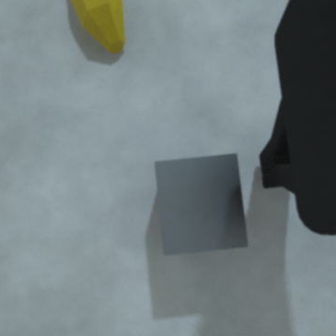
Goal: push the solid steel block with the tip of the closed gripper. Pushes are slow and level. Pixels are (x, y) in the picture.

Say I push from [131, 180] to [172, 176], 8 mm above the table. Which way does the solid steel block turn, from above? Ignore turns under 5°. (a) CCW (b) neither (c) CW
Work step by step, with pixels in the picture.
In the picture, it goes mostly right.
The center of mass is at [199, 207].
The push's line passes above the center of mass.
Pushing right, above the center of mass, turns it clockwise.
Answer: c
